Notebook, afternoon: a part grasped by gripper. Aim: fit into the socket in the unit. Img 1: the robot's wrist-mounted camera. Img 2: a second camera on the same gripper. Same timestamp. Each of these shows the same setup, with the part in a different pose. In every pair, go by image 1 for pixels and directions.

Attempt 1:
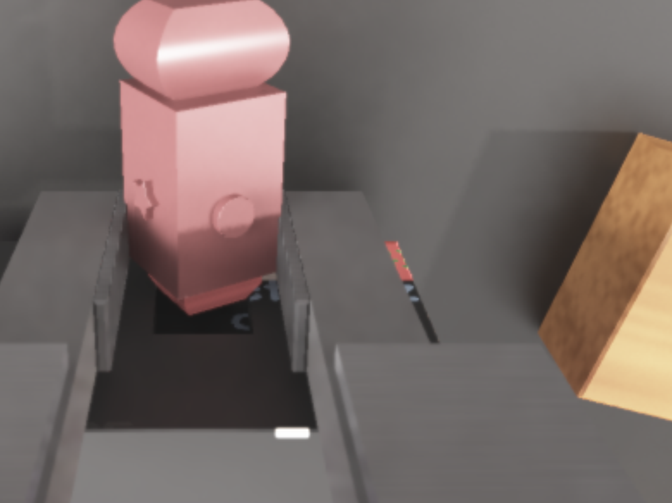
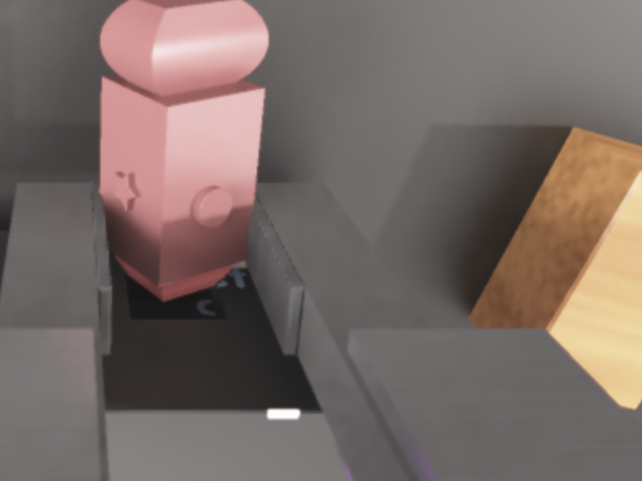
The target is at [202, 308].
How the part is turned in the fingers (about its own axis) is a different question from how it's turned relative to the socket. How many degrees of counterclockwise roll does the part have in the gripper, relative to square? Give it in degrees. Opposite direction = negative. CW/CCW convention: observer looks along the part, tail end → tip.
30
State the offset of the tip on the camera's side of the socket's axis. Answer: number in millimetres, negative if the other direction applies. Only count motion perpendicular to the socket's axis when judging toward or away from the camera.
-3.2
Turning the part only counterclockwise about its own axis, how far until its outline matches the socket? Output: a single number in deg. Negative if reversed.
-30
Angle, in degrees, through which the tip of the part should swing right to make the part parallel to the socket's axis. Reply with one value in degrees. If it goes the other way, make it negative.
0
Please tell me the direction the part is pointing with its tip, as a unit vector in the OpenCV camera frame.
[0.00, 0.91, 0.42]

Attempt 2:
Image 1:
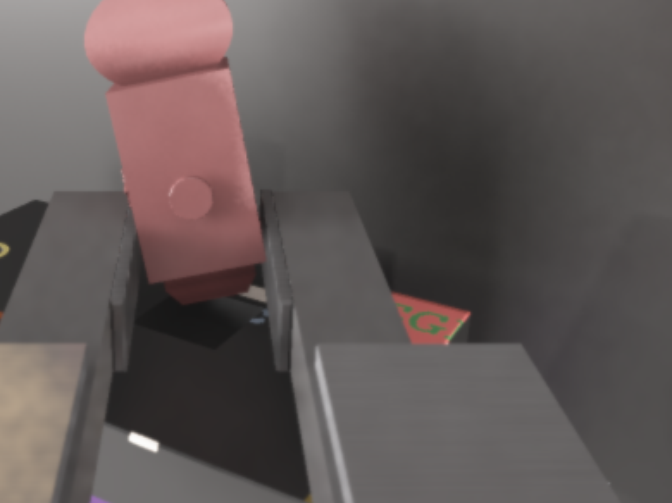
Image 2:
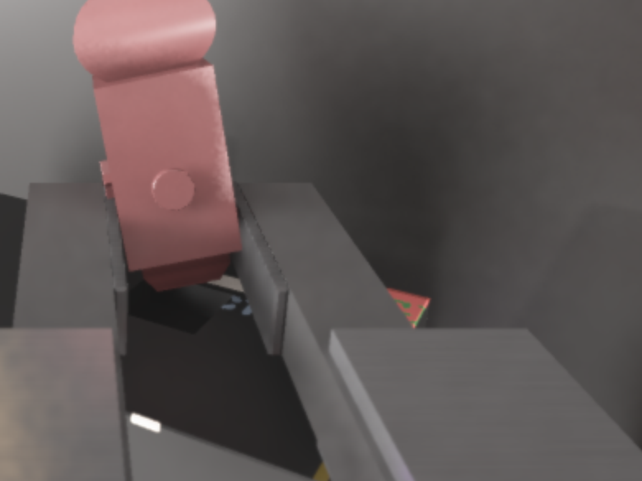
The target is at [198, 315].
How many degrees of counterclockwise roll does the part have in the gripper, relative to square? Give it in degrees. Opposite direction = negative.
-1
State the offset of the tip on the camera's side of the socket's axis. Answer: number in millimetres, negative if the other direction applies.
-3.9
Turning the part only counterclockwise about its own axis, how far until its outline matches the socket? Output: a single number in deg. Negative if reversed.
-33
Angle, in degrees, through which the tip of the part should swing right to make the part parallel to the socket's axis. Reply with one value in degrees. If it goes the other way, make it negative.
-12
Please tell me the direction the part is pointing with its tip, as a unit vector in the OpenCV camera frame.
[0.20, 0.95, 0.26]

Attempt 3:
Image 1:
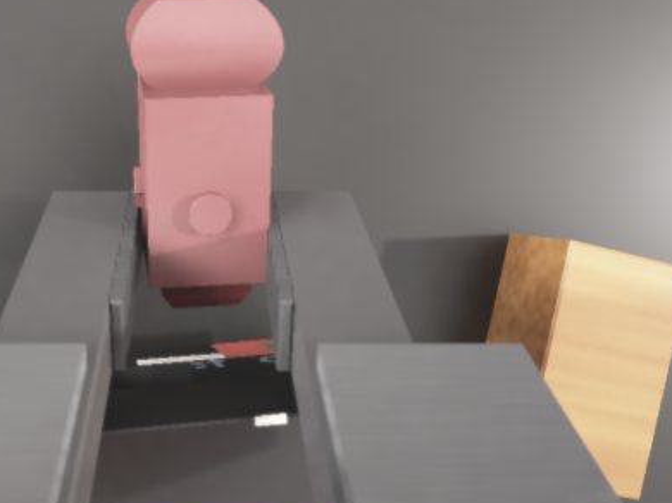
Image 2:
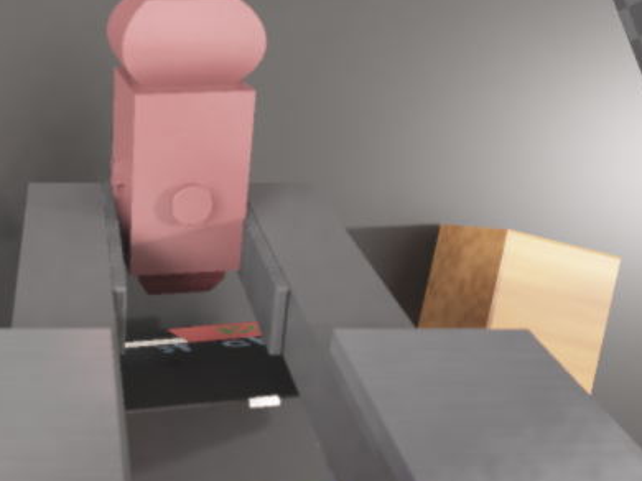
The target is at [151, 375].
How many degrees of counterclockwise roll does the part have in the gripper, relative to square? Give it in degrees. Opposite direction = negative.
7
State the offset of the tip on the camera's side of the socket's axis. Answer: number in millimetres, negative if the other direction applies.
-3.0
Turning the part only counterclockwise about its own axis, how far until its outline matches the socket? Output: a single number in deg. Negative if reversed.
3
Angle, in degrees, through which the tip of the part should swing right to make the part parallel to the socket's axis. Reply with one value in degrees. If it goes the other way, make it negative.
2
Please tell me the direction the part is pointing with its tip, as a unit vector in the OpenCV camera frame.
[0.00, 0.92, 0.38]

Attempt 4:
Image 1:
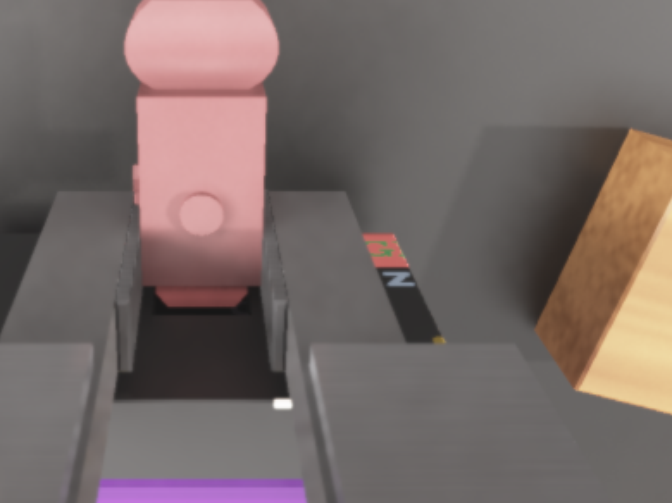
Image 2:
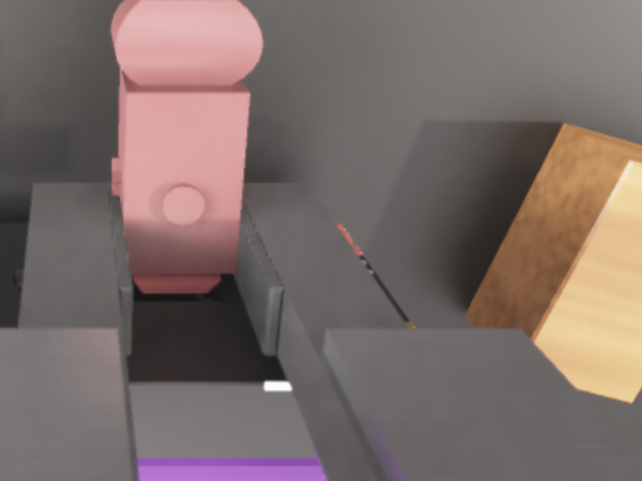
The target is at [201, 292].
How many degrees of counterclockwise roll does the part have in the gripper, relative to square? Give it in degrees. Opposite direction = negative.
0
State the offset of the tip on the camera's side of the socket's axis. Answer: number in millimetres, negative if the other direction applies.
0.0
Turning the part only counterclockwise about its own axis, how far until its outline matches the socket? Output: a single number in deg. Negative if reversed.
0
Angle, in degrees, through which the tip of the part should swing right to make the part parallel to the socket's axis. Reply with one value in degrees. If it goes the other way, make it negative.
0
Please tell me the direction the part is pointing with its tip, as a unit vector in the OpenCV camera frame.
[0.00, 0.92, 0.38]
